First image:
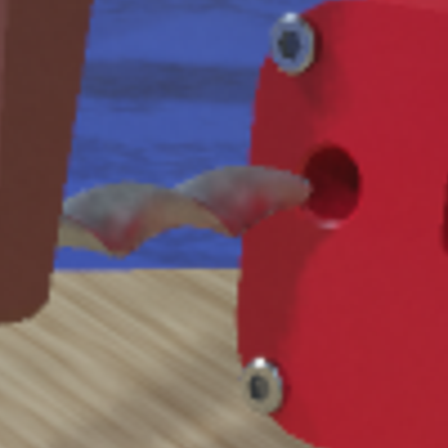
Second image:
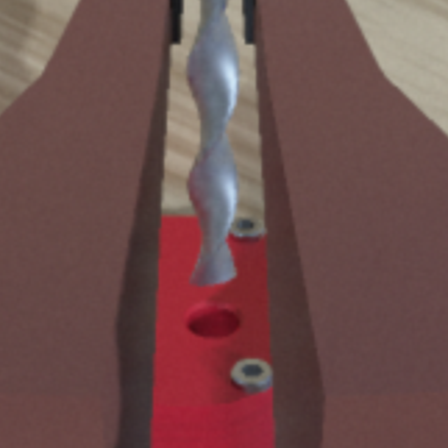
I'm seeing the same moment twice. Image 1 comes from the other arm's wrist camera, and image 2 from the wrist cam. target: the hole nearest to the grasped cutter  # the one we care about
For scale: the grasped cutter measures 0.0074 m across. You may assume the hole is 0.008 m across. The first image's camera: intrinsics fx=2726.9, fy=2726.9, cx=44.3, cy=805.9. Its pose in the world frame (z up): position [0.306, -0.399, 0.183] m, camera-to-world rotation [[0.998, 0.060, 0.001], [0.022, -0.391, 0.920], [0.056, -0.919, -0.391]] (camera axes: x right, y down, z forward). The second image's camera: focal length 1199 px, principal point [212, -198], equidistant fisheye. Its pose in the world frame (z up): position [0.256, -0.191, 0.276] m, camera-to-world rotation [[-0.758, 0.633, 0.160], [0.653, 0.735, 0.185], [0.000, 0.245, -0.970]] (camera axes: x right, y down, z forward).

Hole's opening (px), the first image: [328, 185]
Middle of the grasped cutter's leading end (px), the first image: [283, 194]
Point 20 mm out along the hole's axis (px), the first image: [211, 204]
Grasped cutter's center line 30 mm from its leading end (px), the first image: [97, 224]
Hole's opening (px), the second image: [213, 319]
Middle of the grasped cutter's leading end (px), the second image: [212, 277]
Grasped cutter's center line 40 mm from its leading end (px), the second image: [212, 36]
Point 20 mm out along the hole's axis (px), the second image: [213, 211]
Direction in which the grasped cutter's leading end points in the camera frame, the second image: [0.00, 0.97, 0.25]
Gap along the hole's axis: 7.9 mm
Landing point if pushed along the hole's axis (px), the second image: [212, 318]
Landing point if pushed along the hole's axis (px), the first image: [328, 186]
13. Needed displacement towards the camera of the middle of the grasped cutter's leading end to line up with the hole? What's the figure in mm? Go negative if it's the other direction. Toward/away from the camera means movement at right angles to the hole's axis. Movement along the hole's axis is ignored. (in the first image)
0.0
